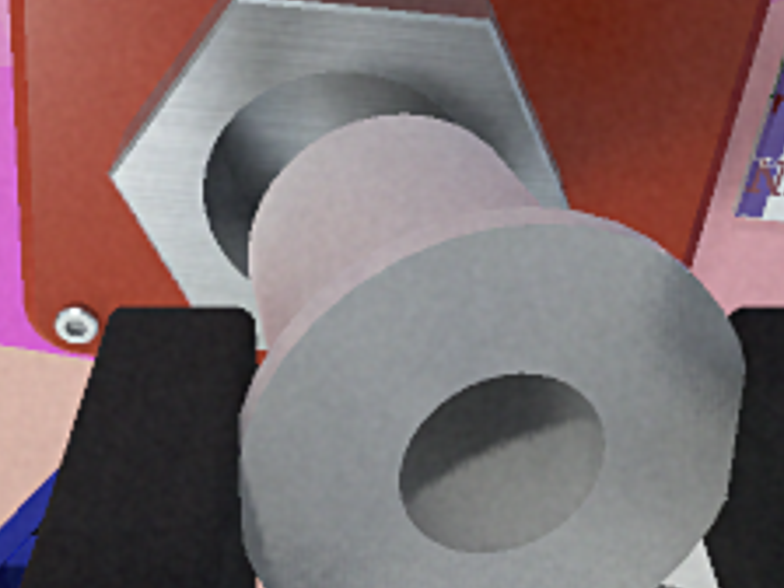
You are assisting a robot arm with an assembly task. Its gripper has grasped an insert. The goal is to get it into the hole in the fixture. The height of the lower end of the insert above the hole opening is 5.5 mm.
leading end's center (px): [390, 248]
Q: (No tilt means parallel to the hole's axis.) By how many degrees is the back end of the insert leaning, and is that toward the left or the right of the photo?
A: 12.3°, toward the right.
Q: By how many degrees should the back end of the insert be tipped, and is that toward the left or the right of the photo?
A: 12.3°, toward the left.
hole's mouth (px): [342, 198]
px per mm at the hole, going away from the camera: 10.9
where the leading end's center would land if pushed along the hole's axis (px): [389, 209]
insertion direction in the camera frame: [0.00, -0.49, 0.87]
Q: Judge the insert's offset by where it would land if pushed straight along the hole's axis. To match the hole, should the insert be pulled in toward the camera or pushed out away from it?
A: Pulled in
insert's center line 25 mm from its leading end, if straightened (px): [397, 497]
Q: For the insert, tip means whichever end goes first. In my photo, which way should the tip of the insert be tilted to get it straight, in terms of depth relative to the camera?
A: Toward the camera
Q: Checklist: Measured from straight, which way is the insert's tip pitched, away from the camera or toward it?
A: The tip is pitched 6.8° away from the camera.
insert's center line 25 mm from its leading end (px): [494, 449]
